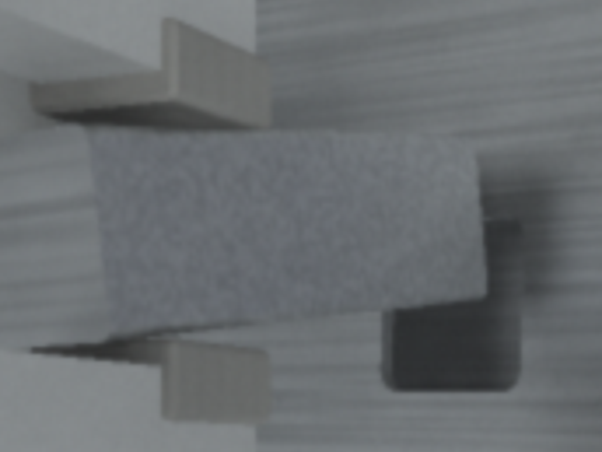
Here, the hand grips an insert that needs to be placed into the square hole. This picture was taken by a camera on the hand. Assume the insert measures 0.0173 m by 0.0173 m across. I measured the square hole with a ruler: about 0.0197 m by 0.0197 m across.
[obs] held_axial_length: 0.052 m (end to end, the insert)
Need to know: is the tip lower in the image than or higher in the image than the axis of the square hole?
higher
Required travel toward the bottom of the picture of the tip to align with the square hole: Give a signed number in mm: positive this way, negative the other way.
8
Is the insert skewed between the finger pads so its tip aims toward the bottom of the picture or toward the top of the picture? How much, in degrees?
9° up
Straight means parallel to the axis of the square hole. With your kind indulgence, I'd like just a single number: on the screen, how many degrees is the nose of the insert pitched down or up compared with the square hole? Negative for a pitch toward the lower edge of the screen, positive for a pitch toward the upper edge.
+9°
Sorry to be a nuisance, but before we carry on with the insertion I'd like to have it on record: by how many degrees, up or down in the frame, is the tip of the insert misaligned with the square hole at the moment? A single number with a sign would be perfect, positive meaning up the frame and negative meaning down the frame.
+9°
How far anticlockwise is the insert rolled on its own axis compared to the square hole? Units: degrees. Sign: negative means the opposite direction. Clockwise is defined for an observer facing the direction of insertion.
2
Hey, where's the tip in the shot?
[417, 224]
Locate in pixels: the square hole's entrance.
[450, 306]
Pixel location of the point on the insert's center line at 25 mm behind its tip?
[258, 231]
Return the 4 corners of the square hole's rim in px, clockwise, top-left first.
[383, 224], [524, 214], [520, 392], [379, 392]
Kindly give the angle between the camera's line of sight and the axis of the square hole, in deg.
36
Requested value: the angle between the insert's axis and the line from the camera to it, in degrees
38
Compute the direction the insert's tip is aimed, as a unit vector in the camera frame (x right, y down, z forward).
[0.55, -0.15, 0.82]
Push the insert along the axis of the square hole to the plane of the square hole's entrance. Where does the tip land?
[458, 233]
